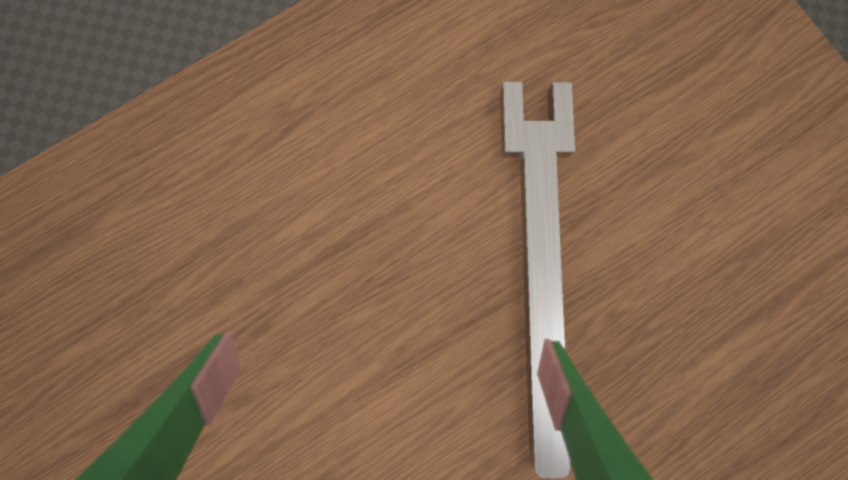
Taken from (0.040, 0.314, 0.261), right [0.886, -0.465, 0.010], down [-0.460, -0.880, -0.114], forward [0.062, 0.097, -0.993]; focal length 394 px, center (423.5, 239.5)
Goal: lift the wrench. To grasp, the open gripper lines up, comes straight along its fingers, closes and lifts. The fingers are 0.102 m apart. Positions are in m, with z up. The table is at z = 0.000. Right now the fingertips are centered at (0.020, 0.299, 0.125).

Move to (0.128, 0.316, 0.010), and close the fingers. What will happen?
It's held firmly, and lifts cleanly.
